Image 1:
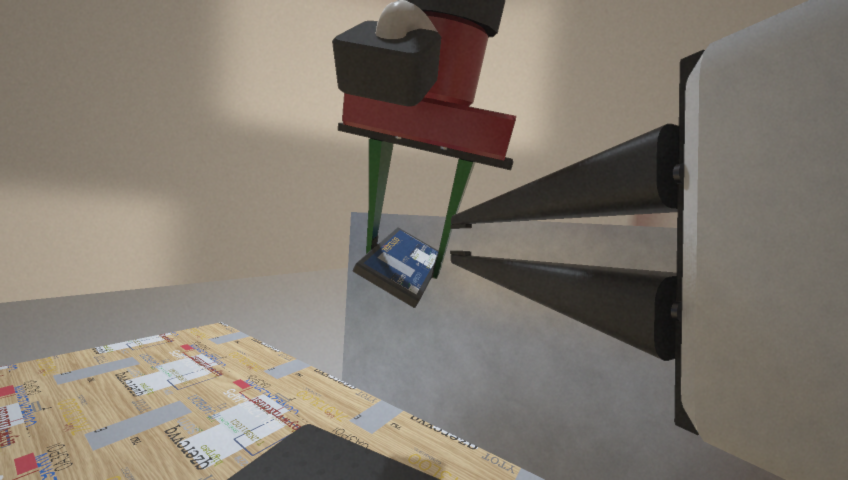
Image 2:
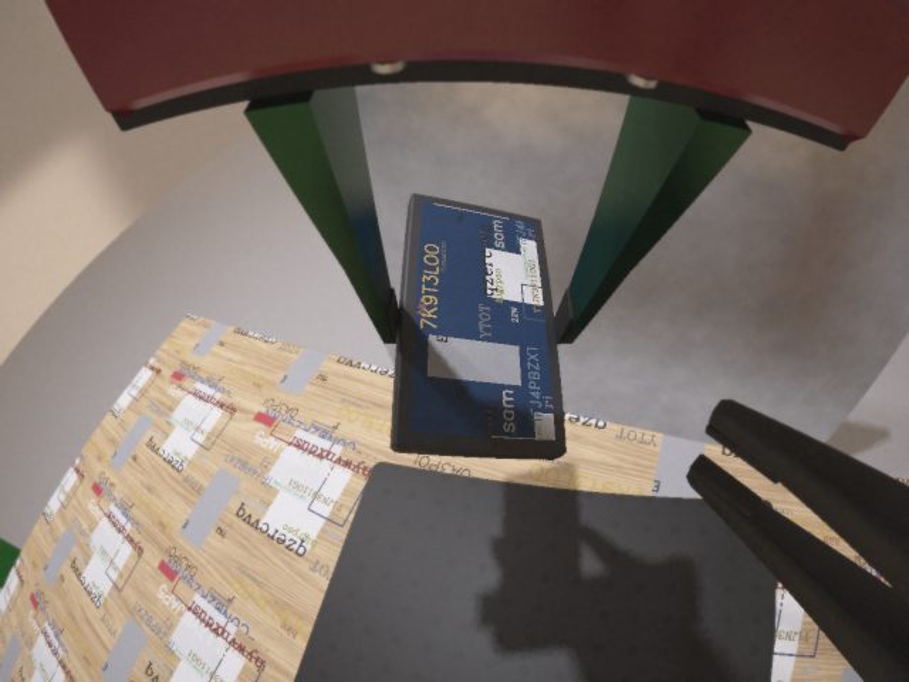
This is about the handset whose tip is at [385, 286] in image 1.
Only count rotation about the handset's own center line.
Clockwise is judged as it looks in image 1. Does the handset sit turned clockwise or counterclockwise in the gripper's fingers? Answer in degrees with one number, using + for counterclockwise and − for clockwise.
-16
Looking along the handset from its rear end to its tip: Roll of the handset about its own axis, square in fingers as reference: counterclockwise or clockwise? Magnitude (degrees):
counterclockwise, 16°
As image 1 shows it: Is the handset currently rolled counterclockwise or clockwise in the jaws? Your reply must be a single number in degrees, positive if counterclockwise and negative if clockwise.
-16
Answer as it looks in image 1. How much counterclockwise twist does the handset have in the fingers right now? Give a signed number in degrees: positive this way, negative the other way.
-16
